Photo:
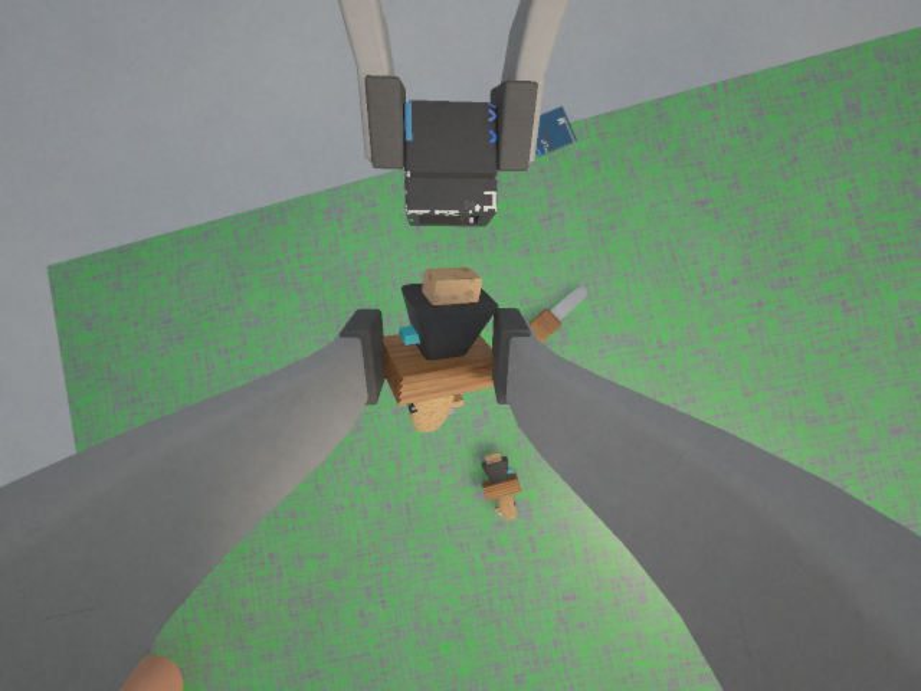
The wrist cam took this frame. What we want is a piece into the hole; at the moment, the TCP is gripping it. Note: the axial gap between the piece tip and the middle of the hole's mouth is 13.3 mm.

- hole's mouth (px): (449, 220)
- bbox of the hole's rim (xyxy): [420, 215, 480, 224]
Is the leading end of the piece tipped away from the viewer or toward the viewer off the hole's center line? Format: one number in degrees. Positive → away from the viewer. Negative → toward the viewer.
-27
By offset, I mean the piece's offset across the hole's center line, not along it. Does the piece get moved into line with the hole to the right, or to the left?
left
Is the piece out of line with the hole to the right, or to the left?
right
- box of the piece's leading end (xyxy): [426, 267, 481, 280]
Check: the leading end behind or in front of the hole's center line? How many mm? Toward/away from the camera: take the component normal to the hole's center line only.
3.2 mm in front
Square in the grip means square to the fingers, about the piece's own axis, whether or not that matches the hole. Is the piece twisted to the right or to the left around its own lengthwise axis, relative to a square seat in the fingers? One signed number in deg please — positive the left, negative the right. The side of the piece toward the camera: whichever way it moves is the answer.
-25
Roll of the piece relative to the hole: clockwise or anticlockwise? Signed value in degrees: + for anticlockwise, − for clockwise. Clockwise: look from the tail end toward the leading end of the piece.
-23
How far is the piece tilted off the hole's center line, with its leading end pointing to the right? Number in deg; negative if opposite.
9
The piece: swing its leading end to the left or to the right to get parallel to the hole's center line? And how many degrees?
9 deg left
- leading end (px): (453, 273)
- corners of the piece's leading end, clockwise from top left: (426, 268), (469, 267), (481, 278), (437, 280)
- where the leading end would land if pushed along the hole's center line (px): (453, 217)
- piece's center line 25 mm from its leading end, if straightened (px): (454, 373)
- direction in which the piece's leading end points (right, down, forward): [0.16, -0.81, -0.57]
